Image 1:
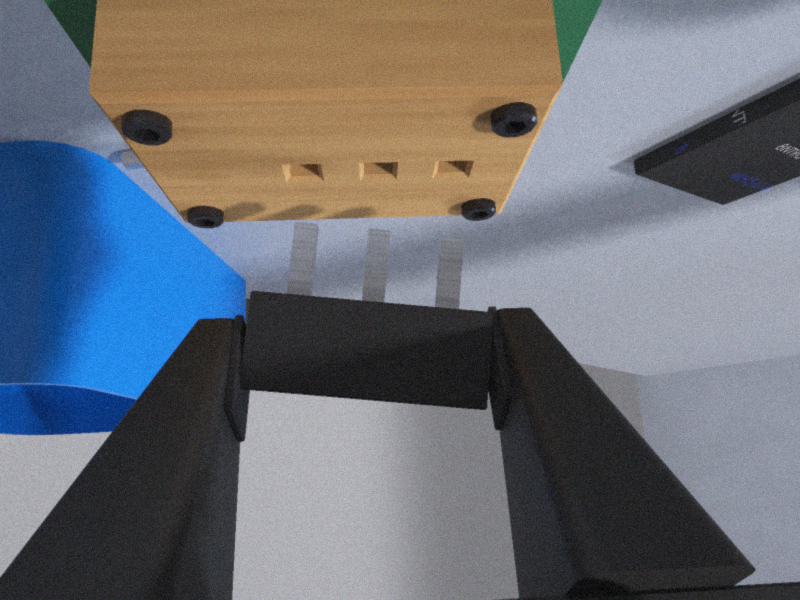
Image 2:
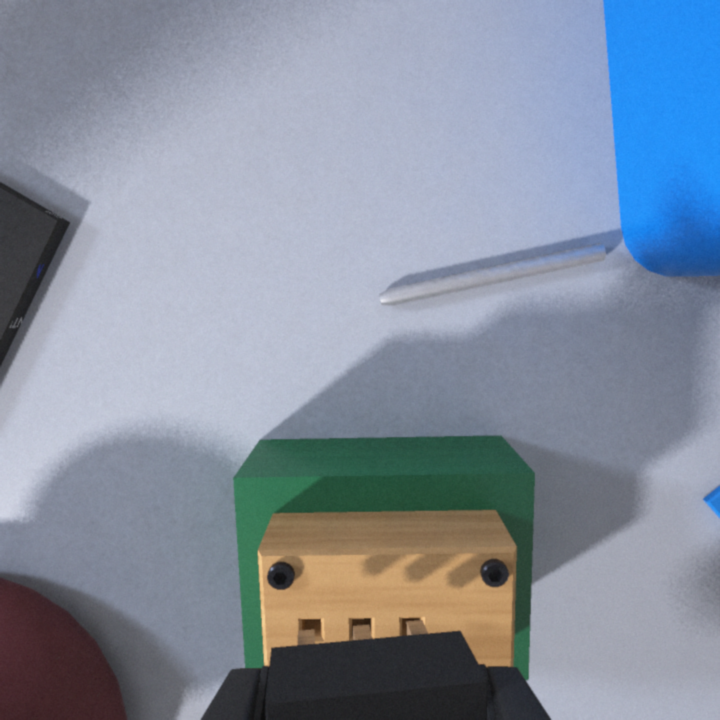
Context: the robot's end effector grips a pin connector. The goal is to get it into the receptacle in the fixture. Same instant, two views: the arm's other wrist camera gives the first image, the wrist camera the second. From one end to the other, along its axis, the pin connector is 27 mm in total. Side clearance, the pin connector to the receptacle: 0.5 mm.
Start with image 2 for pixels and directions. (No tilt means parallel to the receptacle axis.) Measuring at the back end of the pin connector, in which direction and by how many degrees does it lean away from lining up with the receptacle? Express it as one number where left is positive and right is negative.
-7°
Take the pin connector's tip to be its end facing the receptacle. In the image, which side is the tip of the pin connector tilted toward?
Left
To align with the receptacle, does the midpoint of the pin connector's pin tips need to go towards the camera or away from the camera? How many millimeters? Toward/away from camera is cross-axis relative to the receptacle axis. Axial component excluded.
Away, 5 mm
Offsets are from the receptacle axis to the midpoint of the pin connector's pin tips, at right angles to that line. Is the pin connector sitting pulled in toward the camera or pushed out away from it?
Pulled in toward the camera, 5 mm.
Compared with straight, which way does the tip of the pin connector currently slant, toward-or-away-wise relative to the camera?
Away from the camera
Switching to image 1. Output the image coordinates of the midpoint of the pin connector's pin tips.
(379, 232)
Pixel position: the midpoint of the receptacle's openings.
(378, 171)
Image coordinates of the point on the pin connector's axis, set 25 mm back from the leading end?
(365, 384)
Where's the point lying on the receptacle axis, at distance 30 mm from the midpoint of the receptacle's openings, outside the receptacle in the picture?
(386, 355)
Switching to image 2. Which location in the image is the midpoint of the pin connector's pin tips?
(361, 633)
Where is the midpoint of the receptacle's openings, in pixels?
(361, 629)
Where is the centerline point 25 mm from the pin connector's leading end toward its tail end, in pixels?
(377, 718)
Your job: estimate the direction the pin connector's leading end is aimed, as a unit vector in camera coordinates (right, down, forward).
[-0.11, -0.03, 0.99]
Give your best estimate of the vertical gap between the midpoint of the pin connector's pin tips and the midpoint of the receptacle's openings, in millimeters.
8 mm
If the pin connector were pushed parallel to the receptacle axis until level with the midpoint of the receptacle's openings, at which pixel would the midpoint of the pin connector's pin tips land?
(361, 609)
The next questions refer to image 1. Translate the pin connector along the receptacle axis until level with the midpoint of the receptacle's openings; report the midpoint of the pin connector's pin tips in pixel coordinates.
(377, 185)
